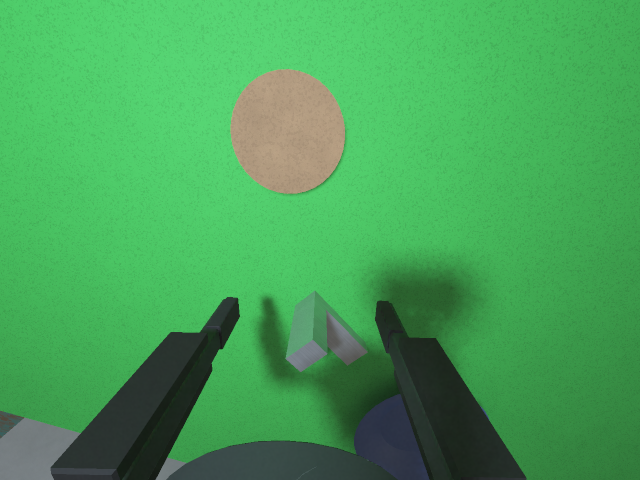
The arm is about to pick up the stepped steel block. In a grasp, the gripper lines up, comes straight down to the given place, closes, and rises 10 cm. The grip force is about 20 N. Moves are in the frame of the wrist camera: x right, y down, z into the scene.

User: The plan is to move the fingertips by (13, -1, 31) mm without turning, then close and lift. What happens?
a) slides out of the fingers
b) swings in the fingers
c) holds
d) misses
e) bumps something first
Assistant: d

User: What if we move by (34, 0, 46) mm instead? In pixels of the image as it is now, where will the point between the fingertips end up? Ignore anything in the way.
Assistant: (346, 294)

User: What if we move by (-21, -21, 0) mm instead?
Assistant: (279, 280)

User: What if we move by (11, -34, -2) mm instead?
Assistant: (321, 263)

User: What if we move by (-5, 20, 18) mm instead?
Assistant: (302, 326)
